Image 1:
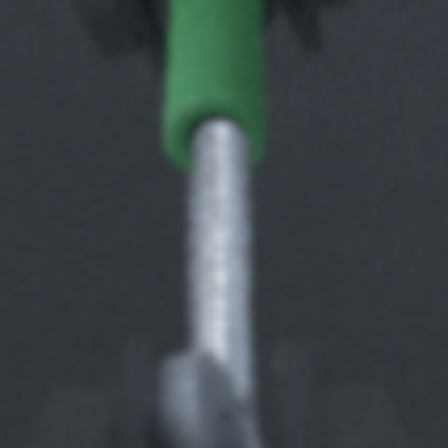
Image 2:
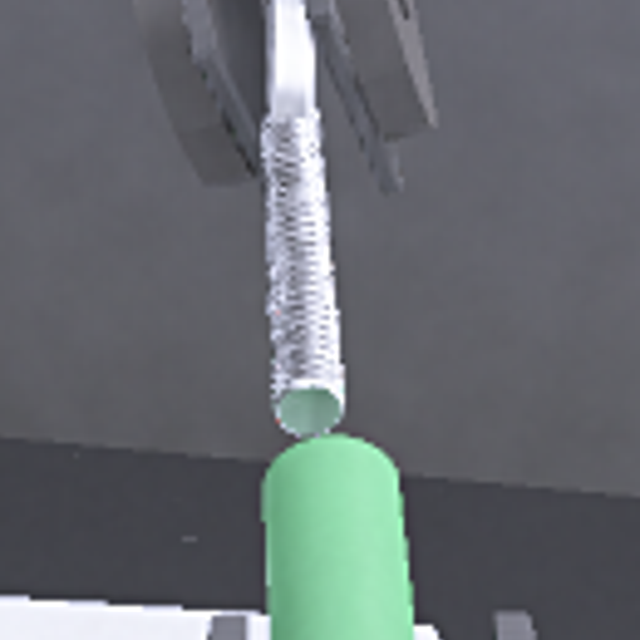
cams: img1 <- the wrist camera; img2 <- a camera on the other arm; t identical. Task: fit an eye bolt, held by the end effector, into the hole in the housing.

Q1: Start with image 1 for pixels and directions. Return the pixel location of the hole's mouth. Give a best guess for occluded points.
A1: (215, 139)
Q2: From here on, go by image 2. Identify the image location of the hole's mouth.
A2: (330, 483)
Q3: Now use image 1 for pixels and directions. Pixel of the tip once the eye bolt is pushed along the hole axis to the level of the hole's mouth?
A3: (220, 115)
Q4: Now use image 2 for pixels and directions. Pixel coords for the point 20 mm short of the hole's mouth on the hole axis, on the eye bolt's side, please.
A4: (314, 268)
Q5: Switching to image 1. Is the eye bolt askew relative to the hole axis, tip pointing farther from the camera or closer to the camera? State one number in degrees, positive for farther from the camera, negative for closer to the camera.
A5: 0.0
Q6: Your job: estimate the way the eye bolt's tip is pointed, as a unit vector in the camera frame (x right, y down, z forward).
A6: [-0.01, -0.48, 0.88]
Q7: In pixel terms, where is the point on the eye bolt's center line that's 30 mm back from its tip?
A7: (220, 428)
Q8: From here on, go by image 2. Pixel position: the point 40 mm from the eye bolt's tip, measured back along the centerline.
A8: (285, 45)
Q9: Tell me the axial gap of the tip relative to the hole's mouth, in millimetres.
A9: 4.0 mm
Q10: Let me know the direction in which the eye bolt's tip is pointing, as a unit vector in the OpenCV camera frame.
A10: [0.07, 0.62, -0.78]
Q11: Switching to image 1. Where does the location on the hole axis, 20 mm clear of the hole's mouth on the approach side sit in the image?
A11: (214, 305)
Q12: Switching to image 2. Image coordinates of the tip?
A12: (309, 410)
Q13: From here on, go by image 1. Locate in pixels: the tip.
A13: (220, 144)
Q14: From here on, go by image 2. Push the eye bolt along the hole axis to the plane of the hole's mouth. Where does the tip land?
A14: (313, 458)
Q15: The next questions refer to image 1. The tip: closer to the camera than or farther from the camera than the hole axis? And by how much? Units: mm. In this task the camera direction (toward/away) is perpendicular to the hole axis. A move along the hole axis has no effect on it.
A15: Closer, 2.0 mm
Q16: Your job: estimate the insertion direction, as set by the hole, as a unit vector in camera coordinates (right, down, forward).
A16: [-0.01, -0.48, 0.88]
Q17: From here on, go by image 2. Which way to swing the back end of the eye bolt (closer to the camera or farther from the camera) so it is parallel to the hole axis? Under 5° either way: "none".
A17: none
